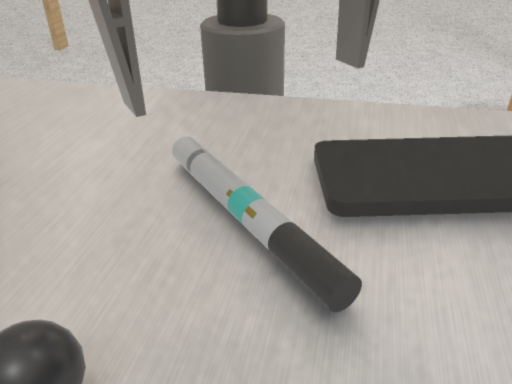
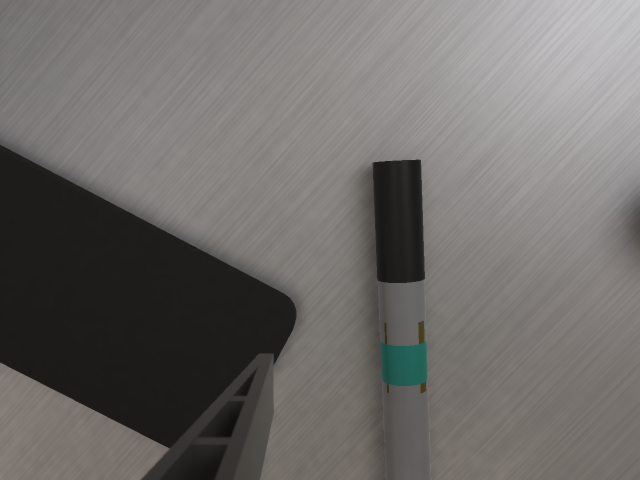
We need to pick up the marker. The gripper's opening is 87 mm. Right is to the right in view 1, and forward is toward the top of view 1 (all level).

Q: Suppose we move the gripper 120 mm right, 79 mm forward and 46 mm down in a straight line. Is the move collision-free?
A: Yes.
